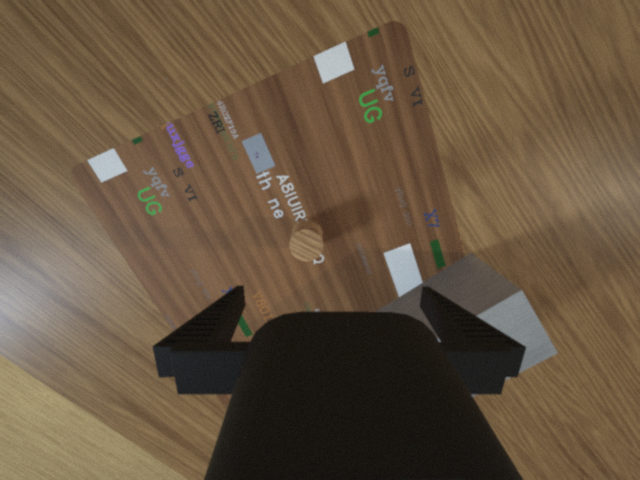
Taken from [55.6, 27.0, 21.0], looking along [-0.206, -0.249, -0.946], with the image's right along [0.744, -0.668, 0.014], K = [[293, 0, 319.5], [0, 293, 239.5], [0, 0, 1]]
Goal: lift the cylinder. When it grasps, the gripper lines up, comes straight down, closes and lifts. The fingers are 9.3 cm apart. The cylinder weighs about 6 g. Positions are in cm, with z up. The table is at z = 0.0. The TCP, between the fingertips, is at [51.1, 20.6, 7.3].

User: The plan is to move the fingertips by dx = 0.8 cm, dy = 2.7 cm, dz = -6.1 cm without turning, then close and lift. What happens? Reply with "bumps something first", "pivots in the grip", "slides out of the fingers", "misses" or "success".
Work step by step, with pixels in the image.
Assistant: Open fingertips: [244, 219] and [378, 220]
Their height above the table: 1.2 cm
Way in: clear.
The fingers overlap it by 1.2 cm from their tips.
They meet a corner or a slope.
That's too steep for friction to hold.
Answer: slides out of the fingers
